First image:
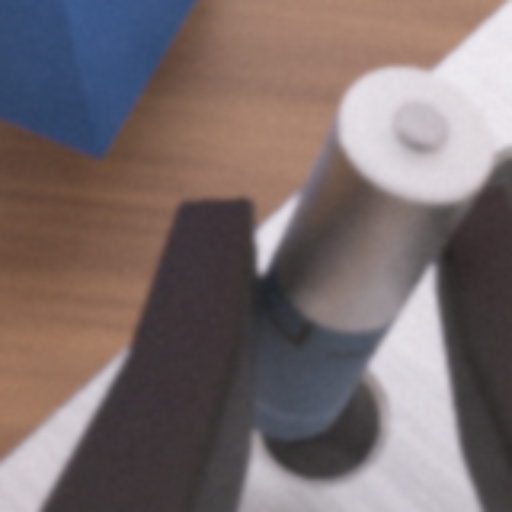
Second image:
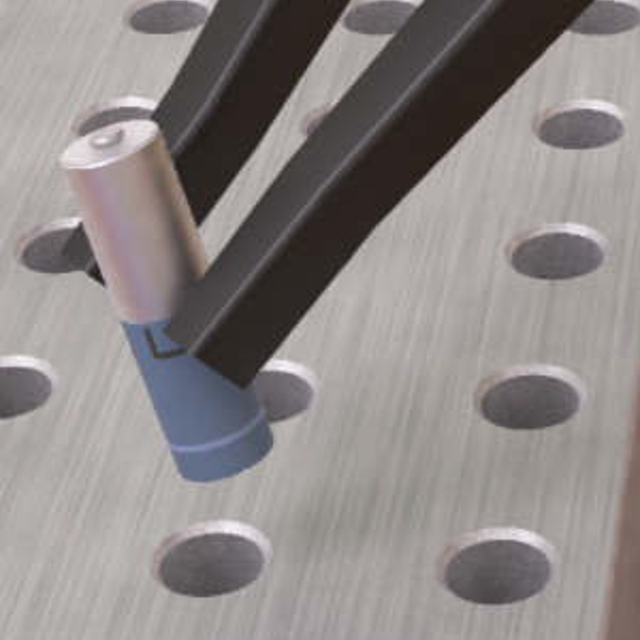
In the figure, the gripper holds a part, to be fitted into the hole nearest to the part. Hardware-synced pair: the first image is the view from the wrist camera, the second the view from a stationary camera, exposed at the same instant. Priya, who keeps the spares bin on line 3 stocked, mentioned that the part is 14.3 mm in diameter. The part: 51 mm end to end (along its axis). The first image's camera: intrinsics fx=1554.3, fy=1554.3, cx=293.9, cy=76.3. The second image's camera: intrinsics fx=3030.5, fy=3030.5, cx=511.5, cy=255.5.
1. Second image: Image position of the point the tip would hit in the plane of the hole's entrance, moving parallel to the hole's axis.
(241, 564)
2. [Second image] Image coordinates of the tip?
(227, 457)
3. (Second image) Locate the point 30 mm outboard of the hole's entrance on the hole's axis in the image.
(186, 389)
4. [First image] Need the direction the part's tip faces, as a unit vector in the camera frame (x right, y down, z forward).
[-0.24, 0.59, 0.77]
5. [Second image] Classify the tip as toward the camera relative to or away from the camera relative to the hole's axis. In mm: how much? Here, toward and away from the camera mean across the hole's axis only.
Toward, 2.4 mm
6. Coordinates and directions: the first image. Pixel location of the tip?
(283, 381)
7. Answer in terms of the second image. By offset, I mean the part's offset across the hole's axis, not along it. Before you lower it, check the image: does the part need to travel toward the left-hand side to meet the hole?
Yes
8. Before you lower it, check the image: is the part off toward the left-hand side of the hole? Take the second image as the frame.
No
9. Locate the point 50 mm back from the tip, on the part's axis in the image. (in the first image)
(418, 130)
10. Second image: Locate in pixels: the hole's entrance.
(210, 558)
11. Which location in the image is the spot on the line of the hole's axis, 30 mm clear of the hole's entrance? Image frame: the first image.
(320, 321)
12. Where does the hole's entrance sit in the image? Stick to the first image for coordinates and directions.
(319, 416)
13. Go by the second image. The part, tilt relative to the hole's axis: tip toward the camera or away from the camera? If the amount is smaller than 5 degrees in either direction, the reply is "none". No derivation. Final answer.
Toward
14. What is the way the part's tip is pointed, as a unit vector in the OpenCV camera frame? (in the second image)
[0.28, 0.88, 0.39]
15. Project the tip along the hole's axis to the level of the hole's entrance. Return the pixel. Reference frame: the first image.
(285, 437)
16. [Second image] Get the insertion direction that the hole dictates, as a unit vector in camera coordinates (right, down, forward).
[0.06, 0.84, 0.53]
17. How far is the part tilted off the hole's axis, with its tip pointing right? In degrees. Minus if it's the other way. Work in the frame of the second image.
12
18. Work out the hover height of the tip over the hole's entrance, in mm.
19.2 mm
